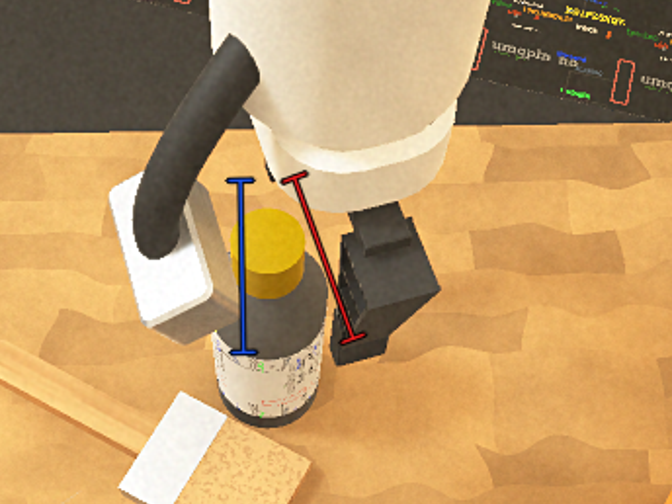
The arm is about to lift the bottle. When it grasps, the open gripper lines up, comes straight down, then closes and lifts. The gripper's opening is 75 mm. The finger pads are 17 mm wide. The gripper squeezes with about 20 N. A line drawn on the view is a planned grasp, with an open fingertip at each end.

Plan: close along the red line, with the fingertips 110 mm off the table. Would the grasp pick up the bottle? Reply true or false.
false
